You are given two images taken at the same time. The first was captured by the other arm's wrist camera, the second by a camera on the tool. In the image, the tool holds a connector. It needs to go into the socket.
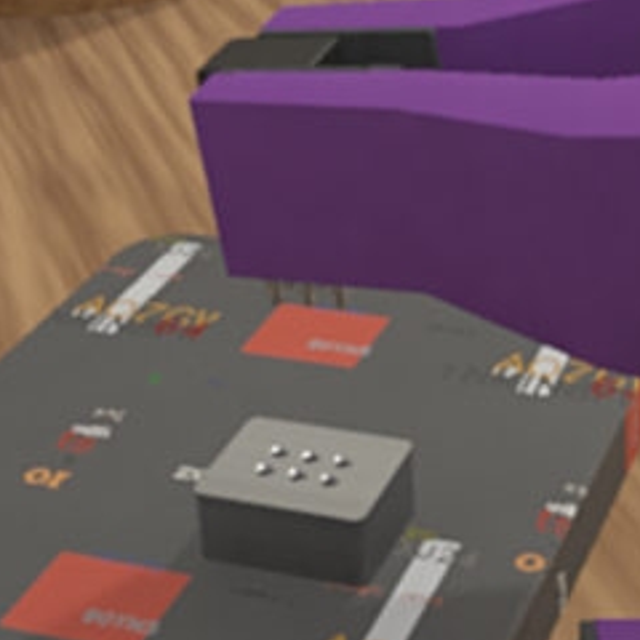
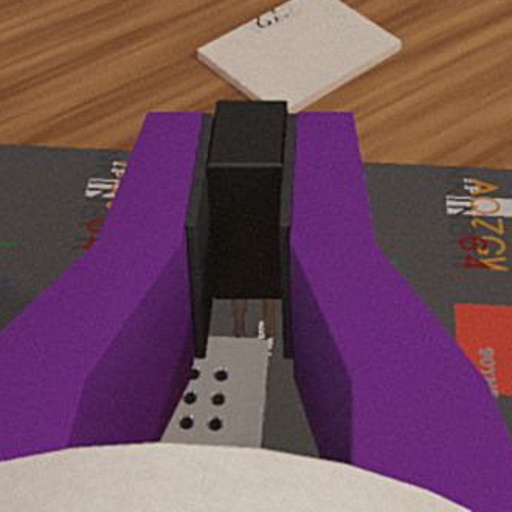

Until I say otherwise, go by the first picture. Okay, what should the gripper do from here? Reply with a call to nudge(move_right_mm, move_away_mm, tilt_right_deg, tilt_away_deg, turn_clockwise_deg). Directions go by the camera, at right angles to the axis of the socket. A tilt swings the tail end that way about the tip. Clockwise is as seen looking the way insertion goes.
nudge(-2.6, -5.7, 6, 0, 1)
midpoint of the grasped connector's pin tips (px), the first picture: (315, 295)
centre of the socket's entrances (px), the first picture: (304, 466)
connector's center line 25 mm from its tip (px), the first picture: (269, 63)
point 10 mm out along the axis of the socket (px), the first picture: (297, 381)
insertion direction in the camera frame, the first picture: [0.05, 0.88, 0.47]
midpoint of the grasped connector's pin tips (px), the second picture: (256, 311)
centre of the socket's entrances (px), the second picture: (204, 397)
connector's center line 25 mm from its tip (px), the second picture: (248, 139)
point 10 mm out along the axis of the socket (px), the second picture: (203, 345)
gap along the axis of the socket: 16 mm
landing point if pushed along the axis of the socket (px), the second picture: (254, 399)
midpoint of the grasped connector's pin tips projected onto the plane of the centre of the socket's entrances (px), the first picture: (326, 434)
